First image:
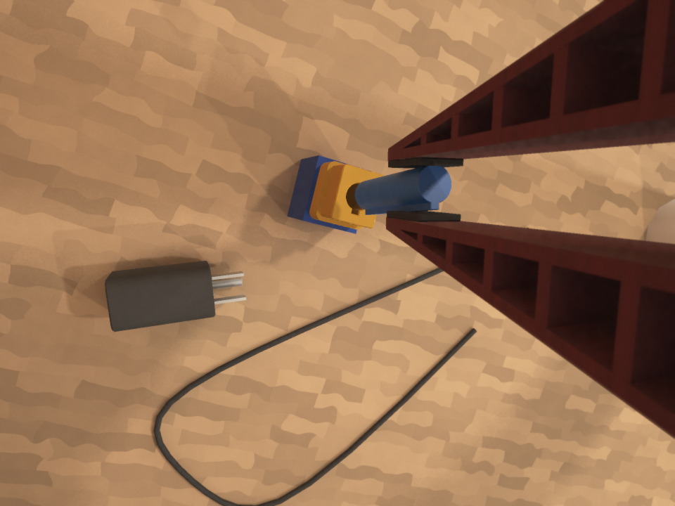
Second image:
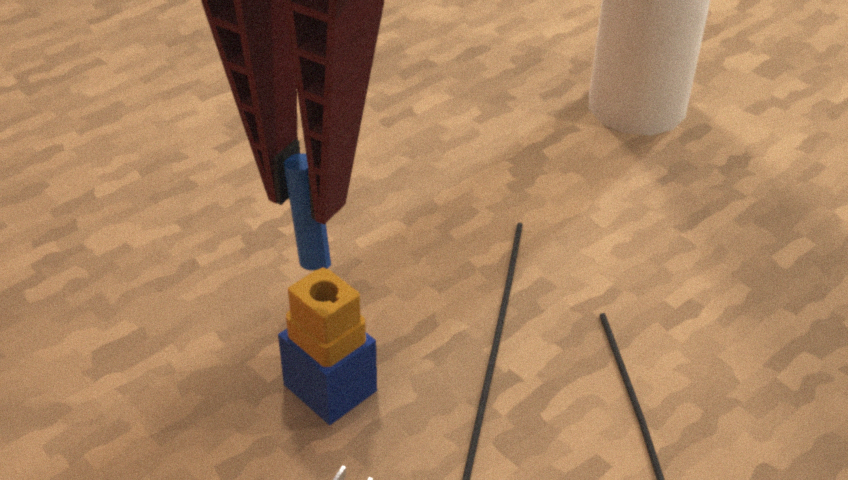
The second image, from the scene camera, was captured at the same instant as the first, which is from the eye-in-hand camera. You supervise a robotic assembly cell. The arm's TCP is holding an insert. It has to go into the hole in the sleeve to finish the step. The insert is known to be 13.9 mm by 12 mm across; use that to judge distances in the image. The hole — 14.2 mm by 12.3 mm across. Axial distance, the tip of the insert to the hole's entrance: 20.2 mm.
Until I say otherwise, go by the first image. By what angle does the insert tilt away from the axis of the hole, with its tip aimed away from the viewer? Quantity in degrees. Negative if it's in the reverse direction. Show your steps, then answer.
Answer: If it were straight, the insert would be seen about 22° from end-on
It's seen about 24° from end-on
Its tail end leans 24 - 22 = 2° away from the viewer, so its tip points toward the viewer
So: -2
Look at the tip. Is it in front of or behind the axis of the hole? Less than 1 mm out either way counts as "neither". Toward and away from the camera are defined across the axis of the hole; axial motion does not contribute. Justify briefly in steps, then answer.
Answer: The first image: tip at (368, 195), hole at (359, 196)
The second image: tip at (313, 261), hole at (323, 290)
Let g be the gap along the axis, d the offset away from the first image's camera, and s the offset downward in the first image
s ≈ -0.8 mm
In the first image it looks 3.6 mm out along the axis: 0.36 g + 0.93 d + 0.01 s = 3.6
In the second image it looks 12.5 mm out along the axis: 0.7 g + 0.54 d - 0.46 s = 12.5
Solving: g = 20.4 mm, d = -4.0 mm
So: in front
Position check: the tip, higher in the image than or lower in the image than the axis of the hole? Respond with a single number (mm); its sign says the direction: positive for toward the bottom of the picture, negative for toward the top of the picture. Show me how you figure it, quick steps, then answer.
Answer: Tip at (368, 195), hole at (359, 196)
Gap along the axis ≈ 20.2 mm
Pushed straight in, it lands at (350, 194)
Its miss has a component of 1.9 px toward the top of the picture
Scale that way ≈ 2.25 px/mm
Offset = 1.9 / 2.25 = 0.8 mm
So: -0.8
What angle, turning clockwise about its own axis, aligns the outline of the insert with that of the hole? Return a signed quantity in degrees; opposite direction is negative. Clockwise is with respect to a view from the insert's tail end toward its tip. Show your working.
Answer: Across its tip, its midline runs from (368, 178) to (368, 212)
Matched to the hole, that would run from (371, 178) to (364, 212)
So it's rolled about 14° anticlockwise
So: 14
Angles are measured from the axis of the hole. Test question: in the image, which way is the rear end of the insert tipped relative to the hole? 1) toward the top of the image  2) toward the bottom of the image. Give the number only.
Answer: 1
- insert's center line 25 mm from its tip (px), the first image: (396, 190)
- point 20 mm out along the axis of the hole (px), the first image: (376, 197)
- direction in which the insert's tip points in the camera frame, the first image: [-0.35, -0.04, 0.94]
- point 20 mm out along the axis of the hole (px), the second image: (321, 257)
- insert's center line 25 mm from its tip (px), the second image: (306, 213)
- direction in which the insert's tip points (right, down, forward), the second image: [0.04, 0.78, 0.63]
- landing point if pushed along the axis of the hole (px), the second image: (316, 295)
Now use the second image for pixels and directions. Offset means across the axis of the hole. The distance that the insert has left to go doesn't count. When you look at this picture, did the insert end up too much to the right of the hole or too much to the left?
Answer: left
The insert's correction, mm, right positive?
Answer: 3.3 mm
